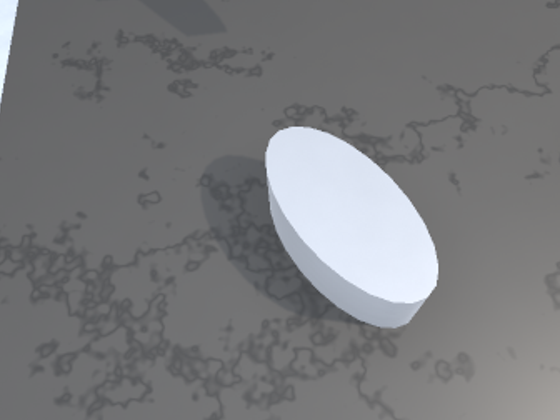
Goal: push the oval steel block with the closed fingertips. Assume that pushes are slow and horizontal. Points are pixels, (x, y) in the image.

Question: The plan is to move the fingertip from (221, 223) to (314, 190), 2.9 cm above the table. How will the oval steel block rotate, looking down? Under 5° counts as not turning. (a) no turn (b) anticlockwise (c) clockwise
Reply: c
